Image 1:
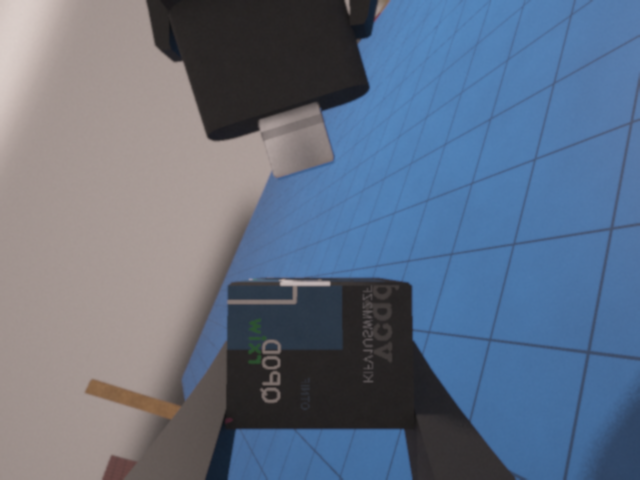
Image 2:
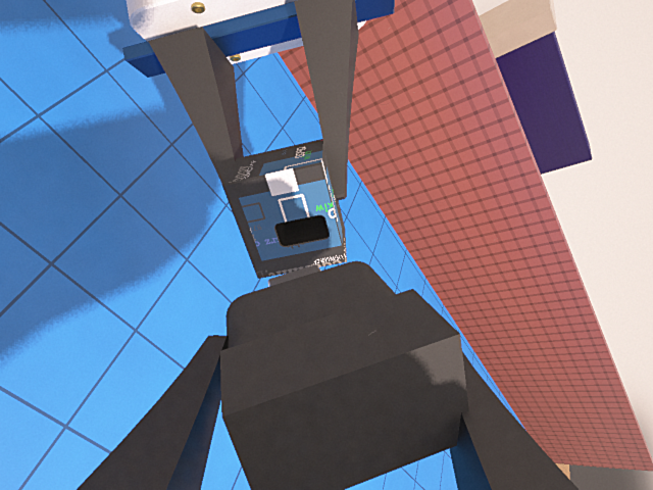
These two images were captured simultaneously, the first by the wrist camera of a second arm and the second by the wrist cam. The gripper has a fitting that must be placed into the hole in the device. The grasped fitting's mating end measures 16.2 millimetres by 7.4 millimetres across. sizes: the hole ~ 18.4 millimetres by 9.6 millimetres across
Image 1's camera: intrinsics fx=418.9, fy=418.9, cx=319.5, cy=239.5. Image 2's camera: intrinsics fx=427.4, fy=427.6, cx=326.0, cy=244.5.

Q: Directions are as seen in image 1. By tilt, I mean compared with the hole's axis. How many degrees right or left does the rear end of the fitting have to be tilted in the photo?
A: 17° right.
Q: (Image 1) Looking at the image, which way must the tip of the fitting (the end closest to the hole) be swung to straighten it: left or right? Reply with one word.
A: left
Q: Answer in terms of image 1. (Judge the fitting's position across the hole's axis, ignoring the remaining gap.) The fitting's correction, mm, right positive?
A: -1.1 mm
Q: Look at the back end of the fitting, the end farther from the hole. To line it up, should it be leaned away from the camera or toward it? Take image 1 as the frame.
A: Away
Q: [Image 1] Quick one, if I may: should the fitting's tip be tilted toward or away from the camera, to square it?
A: Toward
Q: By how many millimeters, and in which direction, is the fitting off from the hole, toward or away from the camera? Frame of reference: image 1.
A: 2.3 mm away from the camera
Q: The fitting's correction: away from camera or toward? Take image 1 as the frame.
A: Toward the camera.
